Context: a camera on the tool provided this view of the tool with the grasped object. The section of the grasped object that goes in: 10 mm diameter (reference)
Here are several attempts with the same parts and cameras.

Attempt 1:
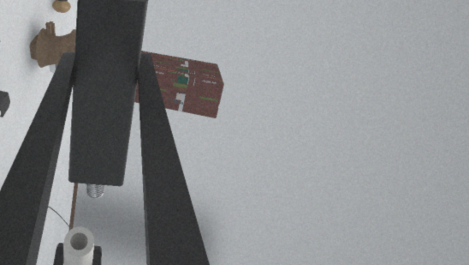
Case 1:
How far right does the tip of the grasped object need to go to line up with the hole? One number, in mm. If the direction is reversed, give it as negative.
-7.2

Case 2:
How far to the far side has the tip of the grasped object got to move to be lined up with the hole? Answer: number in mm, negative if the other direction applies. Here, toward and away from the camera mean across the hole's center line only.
-1.1

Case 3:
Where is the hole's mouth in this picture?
(79, 241)

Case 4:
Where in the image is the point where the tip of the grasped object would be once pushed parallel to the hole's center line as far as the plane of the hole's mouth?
(91, 239)

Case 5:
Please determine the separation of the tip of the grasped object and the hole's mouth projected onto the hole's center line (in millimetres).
47.7 mm

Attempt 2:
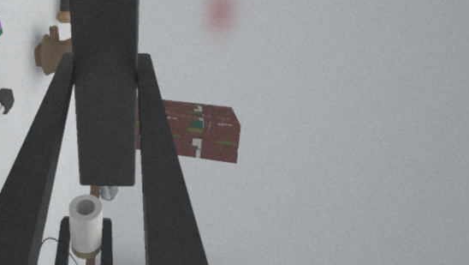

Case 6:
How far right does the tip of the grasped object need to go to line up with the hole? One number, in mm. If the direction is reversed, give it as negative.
-12.6

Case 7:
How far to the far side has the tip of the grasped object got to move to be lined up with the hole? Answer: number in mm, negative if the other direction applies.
1.6

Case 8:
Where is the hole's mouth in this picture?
(85, 207)

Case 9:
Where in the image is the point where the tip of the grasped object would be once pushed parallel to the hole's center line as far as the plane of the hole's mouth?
(108, 208)

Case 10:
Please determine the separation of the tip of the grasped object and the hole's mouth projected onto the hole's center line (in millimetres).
11.0 mm

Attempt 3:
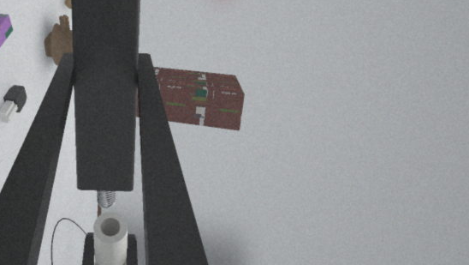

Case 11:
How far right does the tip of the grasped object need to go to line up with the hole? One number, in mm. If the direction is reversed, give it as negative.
2.1

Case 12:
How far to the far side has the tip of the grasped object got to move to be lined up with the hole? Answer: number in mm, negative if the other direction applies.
-3.7

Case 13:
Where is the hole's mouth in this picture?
(110, 226)

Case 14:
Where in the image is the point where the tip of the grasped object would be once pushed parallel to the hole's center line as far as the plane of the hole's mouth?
(106, 220)

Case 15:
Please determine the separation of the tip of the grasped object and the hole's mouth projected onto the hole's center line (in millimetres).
16.3 mm

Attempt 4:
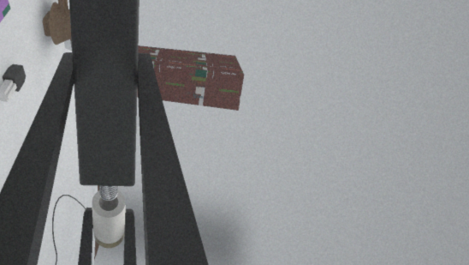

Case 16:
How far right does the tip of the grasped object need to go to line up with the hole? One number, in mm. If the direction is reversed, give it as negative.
-0.1

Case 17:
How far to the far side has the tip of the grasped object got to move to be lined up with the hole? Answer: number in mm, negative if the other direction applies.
-0.3

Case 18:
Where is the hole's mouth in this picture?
(108, 202)

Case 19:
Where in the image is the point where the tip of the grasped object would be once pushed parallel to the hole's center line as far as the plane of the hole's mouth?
(108, 201)

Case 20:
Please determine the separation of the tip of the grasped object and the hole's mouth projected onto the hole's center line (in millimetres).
7.3 mm

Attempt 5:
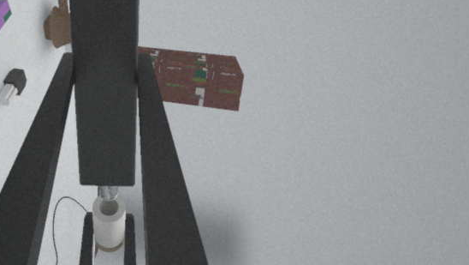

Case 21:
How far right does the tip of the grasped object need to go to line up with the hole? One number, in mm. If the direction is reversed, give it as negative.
0.0

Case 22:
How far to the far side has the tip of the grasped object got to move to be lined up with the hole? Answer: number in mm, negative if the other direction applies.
0.0

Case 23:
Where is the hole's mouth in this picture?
(108, 206)

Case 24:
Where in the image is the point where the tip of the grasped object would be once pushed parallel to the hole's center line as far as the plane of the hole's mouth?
(108, 206)

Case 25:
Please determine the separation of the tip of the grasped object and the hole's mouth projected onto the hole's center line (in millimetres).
11.9 mm

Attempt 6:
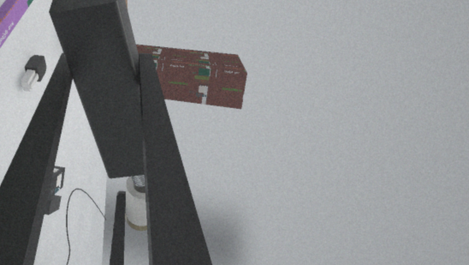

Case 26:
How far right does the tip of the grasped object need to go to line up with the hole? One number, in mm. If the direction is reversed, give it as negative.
1.0

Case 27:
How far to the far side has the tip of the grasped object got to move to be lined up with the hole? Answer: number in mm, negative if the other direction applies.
-1.1

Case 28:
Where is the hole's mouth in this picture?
(142, 184)

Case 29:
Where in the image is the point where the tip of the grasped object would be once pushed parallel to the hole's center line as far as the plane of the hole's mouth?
(140, 182)

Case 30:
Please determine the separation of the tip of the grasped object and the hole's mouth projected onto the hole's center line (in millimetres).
3.3 mm

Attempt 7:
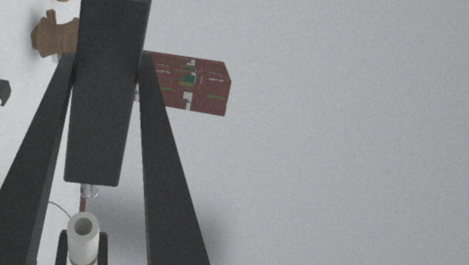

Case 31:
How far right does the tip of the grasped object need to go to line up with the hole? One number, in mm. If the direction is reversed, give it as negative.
-3.0

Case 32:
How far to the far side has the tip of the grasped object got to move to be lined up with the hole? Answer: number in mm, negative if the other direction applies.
-2.4

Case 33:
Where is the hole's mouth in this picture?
(83, 226)

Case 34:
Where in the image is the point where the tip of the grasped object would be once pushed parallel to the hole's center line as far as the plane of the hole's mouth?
(88, 222)

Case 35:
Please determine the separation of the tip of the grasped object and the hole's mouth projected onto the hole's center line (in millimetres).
28.2 mm

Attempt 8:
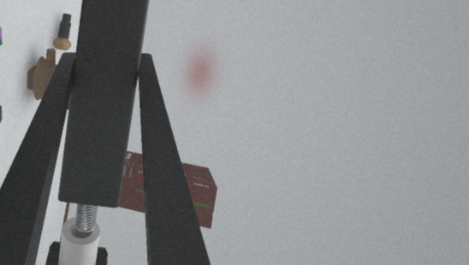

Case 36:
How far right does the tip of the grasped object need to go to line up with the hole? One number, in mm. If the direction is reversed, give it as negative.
-1.5

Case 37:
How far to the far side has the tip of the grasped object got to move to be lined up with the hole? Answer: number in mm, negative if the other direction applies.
1.0

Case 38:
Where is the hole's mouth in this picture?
(81, 229)

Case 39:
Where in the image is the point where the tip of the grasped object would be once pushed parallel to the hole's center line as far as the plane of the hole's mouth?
(84, 231)

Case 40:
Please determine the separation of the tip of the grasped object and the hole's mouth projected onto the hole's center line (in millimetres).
4.0 mm
